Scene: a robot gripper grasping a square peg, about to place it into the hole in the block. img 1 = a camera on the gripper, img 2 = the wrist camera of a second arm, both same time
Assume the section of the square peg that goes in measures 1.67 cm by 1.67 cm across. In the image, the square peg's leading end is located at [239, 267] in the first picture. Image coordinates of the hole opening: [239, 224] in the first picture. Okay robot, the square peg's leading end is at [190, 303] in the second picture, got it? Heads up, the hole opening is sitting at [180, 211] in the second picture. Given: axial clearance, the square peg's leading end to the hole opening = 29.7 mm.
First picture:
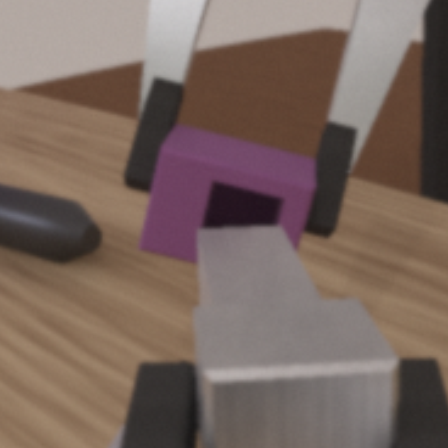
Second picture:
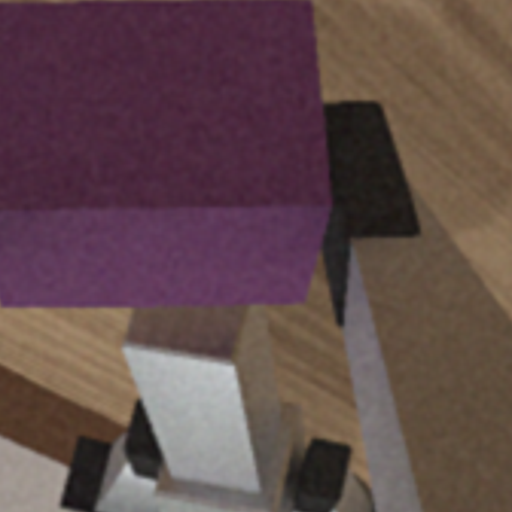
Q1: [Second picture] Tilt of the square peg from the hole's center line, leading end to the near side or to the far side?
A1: Far side

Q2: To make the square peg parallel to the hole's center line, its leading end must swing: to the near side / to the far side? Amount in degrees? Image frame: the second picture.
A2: Near side, 5°

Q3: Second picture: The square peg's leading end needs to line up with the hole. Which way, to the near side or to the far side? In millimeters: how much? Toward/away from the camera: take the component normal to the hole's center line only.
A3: Far side, 0.4 mm

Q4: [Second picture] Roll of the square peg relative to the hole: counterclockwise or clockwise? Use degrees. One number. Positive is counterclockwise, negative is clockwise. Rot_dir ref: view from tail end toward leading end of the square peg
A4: +15
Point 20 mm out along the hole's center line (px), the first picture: [233, 251]
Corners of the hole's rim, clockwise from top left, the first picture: [212, 180], [285, 198], [266, 267], [195, 249]
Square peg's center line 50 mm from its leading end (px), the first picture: [268, 353]
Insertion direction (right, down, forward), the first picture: [0.00, -0.40, 0.92]
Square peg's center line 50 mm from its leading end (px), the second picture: [222, 429]
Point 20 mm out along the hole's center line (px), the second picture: [178, 274]
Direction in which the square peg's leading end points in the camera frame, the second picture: [-0.12, -0.60, -0.79]
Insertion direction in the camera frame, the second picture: [0.02, -0.52, -0.85]
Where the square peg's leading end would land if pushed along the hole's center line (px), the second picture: [195, 214]
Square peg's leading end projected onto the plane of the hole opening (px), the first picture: [248, 224]

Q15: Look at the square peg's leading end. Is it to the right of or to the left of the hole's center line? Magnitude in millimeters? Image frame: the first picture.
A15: Right, 1.9 mm
